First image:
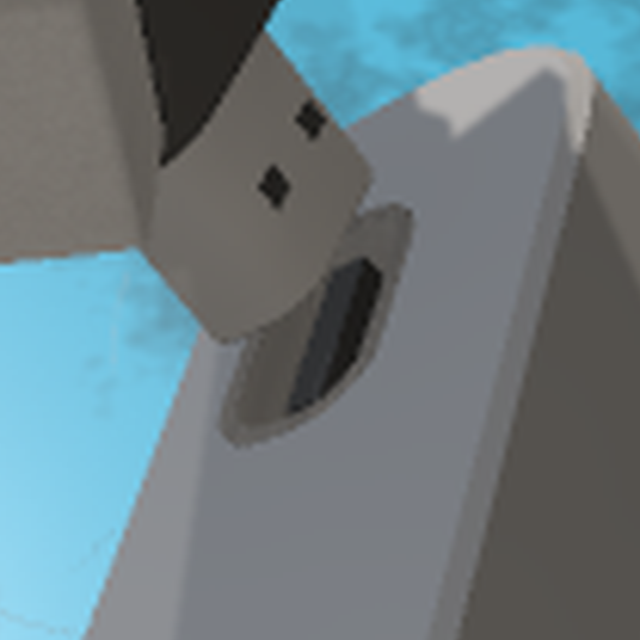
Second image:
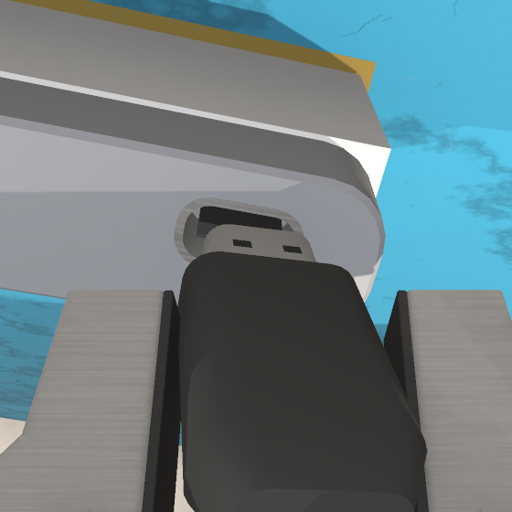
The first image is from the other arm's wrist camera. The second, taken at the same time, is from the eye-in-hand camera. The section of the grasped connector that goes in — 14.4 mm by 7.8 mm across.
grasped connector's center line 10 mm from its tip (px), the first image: (182, 113)
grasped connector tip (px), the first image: (296, 255)

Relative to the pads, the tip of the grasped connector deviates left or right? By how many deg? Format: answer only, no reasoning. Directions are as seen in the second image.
8.5° left
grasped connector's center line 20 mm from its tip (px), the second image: (277, 343)
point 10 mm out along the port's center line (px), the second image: (237, 278)

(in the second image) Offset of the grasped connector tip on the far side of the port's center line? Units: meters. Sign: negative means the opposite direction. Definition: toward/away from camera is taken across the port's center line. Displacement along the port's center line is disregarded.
0.000

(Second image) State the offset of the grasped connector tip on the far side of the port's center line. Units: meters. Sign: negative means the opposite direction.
0.000

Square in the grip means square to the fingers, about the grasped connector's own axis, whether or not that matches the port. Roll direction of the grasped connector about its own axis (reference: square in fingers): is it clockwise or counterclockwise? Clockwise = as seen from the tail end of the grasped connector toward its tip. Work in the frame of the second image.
clockwise
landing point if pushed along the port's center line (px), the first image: (327, 292)
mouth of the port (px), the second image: (239, 239)

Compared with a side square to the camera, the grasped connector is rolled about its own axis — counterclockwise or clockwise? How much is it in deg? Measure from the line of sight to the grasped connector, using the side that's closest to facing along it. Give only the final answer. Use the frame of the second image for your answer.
22.4° clockwise
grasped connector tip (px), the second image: (256, 253)
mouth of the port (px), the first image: (316, 322)
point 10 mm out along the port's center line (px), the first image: (202, 192)

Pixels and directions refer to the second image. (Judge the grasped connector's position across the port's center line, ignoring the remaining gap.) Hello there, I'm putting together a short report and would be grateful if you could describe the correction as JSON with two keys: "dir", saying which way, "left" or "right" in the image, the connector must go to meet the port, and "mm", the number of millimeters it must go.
{"dir": "left", "mm": 2}

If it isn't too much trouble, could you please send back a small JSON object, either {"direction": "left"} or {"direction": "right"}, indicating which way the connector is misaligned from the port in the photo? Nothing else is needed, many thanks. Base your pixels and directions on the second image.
{"direction": "right"}
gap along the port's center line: 0.003 m

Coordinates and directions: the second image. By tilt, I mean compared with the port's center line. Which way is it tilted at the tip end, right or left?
left

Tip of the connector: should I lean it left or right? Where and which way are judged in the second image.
Right.
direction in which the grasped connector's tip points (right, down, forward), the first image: [0.62, 0.68, 0.38]

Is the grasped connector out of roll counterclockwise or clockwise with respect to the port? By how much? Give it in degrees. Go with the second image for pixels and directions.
0.2° counterclockwise

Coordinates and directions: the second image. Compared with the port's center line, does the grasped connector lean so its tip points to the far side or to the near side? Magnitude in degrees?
0.8° to the far side

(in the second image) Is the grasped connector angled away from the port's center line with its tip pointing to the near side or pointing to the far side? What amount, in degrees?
0.8° to the far side
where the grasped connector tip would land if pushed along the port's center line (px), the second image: (256, 242)

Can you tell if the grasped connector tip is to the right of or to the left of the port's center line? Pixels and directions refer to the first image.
right
